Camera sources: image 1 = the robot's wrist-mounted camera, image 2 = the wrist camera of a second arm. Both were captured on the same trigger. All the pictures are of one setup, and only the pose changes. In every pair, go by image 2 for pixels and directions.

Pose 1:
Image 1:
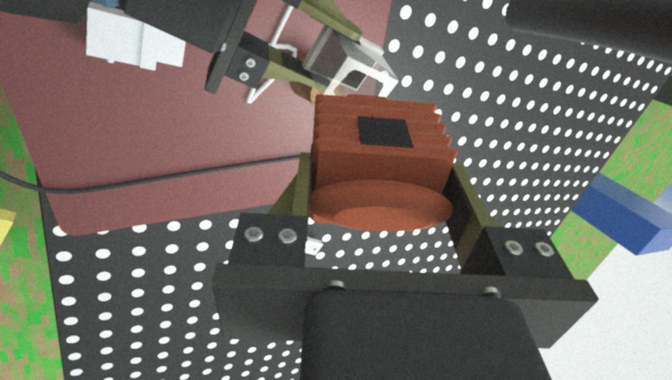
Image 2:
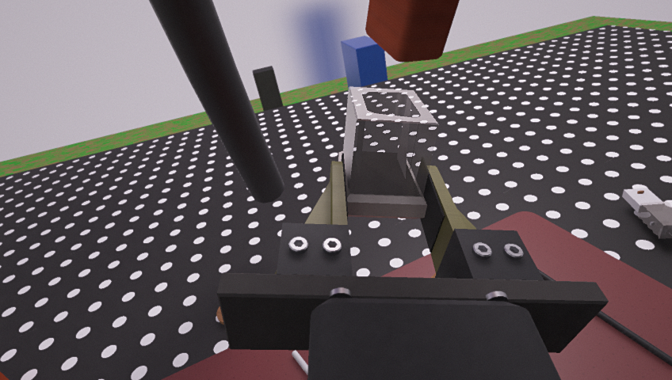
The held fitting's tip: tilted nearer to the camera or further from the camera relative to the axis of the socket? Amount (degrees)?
17° further

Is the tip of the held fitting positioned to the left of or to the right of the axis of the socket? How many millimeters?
0.5 mm right
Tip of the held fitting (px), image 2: (399, 43)

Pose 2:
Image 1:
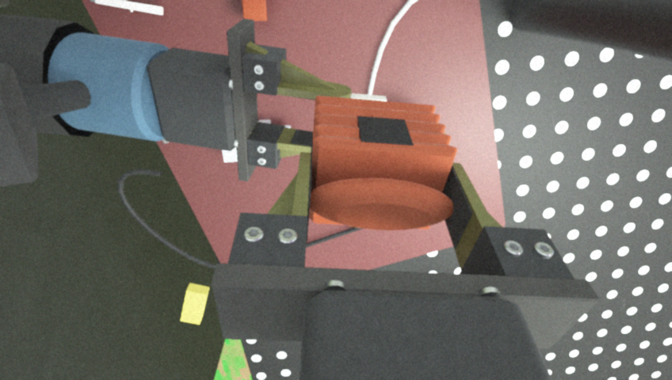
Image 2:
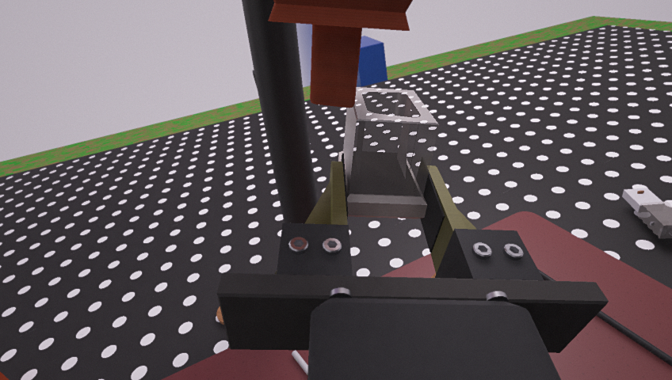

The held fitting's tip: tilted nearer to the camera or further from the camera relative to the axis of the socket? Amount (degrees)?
0°

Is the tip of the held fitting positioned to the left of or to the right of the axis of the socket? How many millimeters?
18.9 mm left
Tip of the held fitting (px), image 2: (331, 96)

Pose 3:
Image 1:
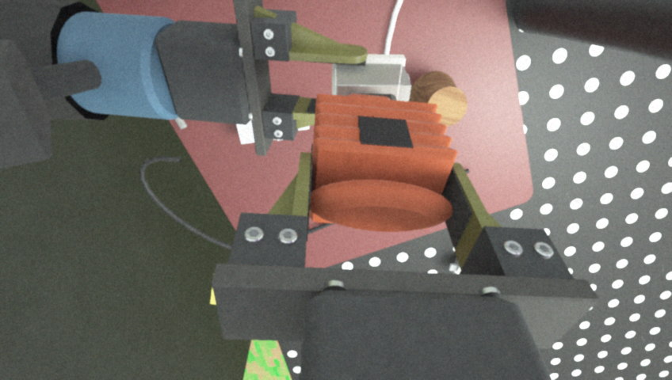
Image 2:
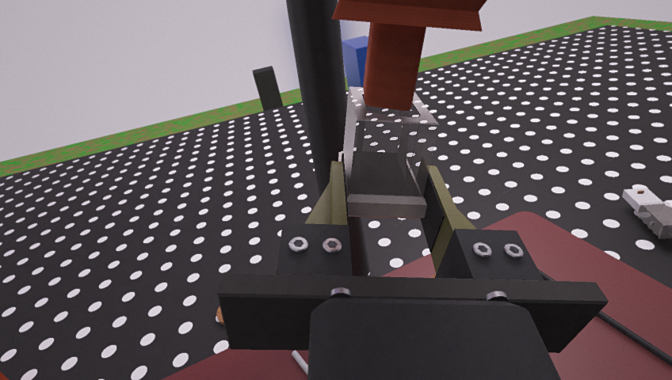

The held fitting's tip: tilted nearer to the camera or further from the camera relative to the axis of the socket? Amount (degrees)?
1° further

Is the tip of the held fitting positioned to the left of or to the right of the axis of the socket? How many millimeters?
1.5 mm left
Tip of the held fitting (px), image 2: (385, 97)

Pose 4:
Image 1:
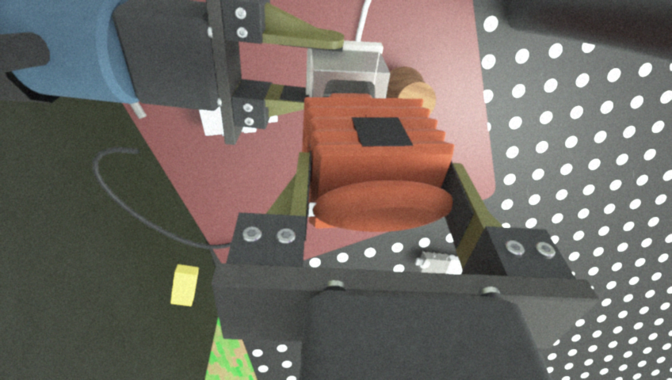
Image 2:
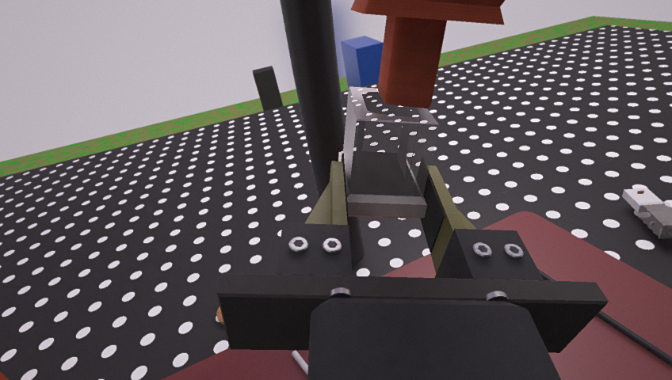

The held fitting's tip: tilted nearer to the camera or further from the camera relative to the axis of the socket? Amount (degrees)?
4° nearer

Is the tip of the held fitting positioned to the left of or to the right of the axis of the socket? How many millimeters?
3.7 mm right
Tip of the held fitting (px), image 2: (401, 98)

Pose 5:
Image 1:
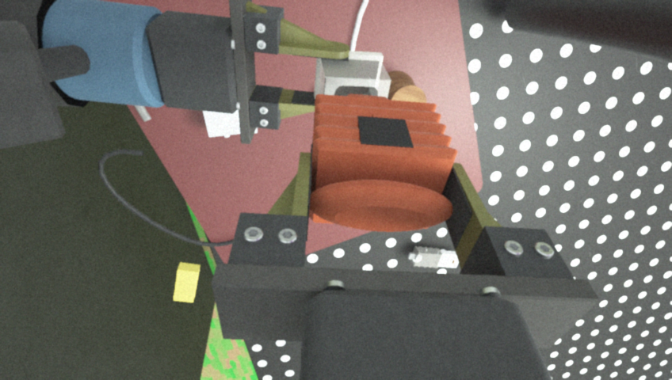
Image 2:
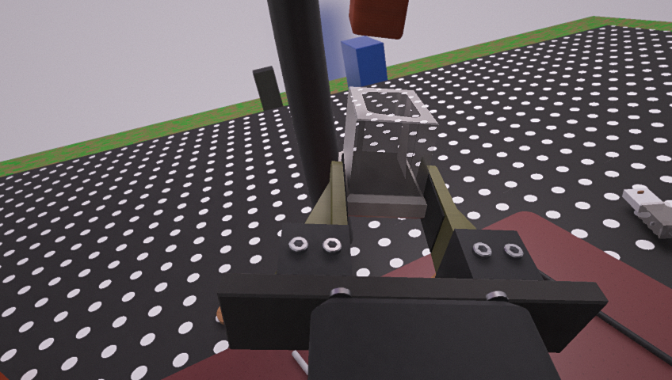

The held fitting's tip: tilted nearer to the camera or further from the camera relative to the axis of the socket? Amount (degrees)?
6° further

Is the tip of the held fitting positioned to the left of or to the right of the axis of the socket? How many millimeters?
7.8 mm left
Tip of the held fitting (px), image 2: (373, 27)
